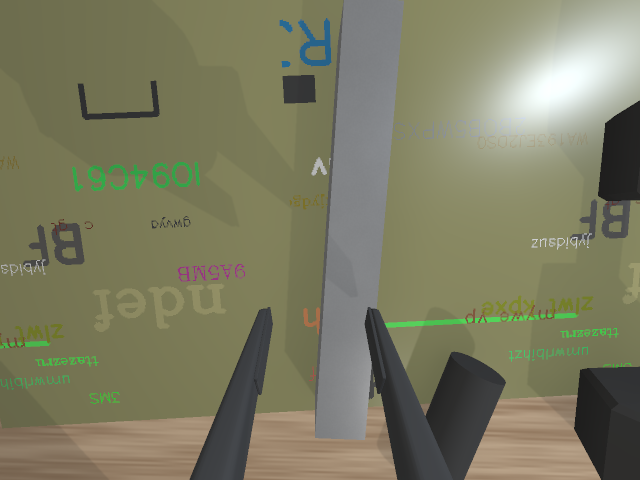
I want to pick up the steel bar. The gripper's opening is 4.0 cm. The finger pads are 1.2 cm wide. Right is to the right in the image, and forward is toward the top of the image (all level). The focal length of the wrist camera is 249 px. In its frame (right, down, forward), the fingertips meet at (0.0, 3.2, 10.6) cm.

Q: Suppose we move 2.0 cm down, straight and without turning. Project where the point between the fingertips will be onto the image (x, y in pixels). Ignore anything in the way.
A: (318, 299)

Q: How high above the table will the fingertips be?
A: 1.9 cm

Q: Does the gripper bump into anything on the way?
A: Yes.
